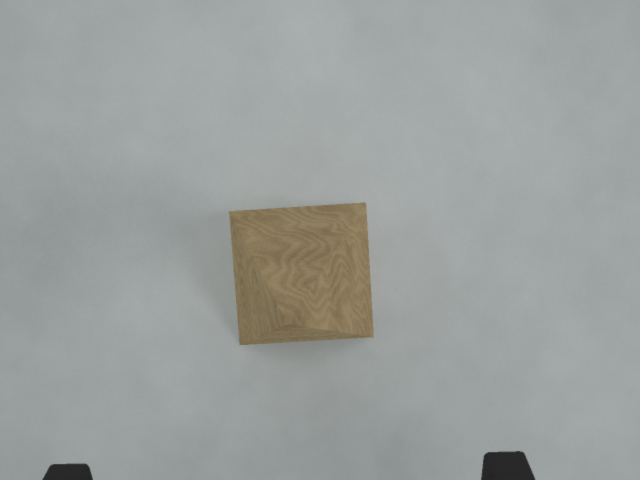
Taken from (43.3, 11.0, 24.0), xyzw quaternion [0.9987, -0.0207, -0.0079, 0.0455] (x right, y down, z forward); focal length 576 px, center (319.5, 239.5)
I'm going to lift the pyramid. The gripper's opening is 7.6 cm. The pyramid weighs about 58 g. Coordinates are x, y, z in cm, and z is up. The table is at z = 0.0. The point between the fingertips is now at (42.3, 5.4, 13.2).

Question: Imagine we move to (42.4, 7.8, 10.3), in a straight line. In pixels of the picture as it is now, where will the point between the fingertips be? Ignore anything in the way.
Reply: (294, 321)

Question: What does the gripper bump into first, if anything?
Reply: Nothing
